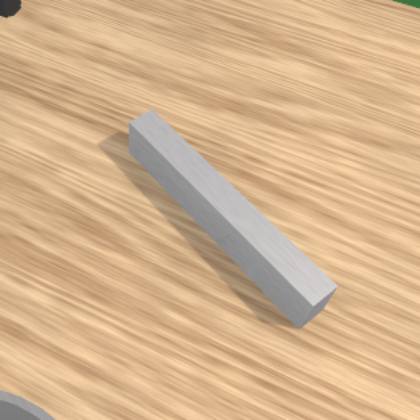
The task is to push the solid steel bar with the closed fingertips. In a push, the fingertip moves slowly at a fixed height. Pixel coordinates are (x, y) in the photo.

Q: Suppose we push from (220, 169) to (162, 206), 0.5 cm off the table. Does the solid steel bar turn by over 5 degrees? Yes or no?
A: Yes
